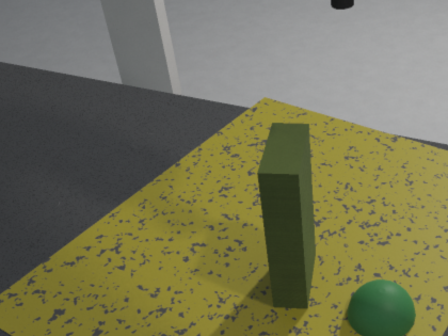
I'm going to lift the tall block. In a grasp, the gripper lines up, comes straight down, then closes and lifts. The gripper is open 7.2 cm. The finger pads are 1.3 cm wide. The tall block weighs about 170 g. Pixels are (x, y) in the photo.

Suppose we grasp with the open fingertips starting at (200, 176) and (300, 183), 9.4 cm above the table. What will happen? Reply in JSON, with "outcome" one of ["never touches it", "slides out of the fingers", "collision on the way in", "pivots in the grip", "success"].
{"outcome": "collision on the way in"}
